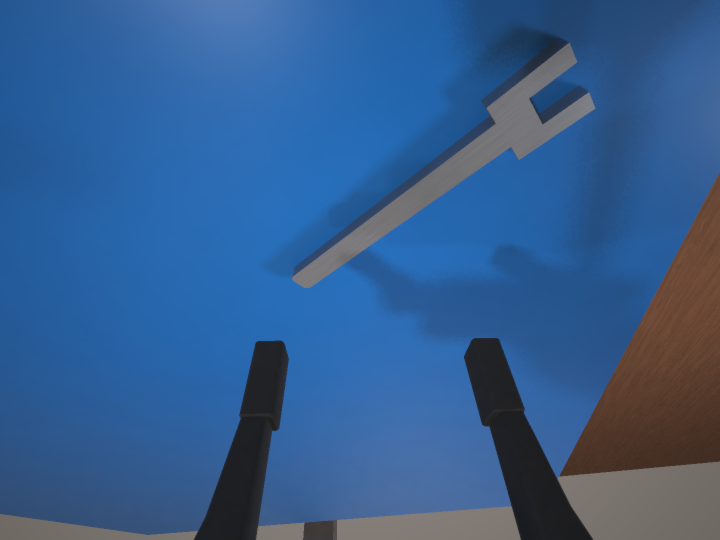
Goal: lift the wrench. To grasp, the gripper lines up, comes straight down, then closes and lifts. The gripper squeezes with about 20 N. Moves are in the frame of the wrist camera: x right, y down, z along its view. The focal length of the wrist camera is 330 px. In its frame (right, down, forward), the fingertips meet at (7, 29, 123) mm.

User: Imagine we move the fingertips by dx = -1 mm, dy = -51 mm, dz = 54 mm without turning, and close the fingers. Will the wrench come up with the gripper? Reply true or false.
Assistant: true

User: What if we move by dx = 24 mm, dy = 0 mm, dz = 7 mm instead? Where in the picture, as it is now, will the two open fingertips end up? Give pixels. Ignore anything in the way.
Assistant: (352, 345) and (521, 343)

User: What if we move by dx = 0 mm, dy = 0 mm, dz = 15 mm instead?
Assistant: (294, 341) and (455, 339)
